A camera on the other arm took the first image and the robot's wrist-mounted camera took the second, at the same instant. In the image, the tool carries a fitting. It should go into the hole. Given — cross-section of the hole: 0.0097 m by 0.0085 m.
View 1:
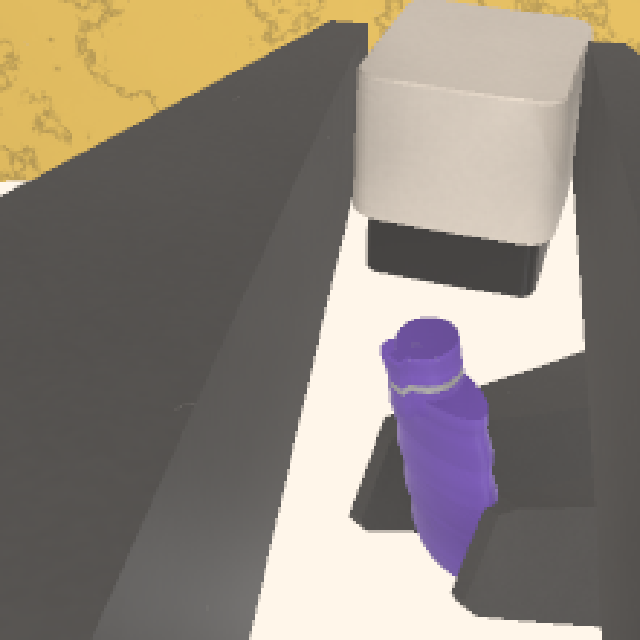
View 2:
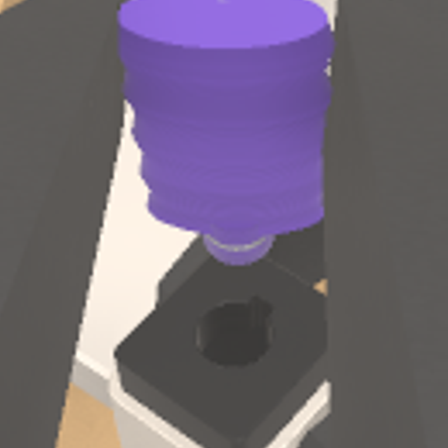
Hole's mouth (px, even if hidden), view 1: (467, 238)
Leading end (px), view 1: (426, 337)
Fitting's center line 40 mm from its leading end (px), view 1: (458, 543)
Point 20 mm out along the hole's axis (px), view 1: (457, 374)
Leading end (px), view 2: (238, 233)
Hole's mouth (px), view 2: (233, 333)
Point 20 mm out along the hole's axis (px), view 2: (226, 233)
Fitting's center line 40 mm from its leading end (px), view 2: (223, 39)
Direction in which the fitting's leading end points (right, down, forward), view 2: [0.05, 0.63, 0.78]
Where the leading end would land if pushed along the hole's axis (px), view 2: (242, 289)
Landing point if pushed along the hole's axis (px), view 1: (430, 257)

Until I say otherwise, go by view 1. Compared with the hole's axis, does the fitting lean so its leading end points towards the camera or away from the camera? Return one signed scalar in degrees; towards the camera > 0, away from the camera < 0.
6.8

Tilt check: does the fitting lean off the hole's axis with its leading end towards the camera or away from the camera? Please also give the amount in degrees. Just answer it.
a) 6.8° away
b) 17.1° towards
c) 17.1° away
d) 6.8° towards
d

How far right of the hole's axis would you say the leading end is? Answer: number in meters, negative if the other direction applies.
-0.004

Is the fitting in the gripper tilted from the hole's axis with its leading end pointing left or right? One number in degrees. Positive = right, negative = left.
-8.6

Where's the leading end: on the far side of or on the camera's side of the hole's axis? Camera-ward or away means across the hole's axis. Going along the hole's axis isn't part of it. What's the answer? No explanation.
Camera's side

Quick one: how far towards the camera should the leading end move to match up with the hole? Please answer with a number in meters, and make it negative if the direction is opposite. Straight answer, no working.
-0.004

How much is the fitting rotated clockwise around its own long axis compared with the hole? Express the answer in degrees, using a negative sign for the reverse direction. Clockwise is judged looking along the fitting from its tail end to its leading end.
-36.3
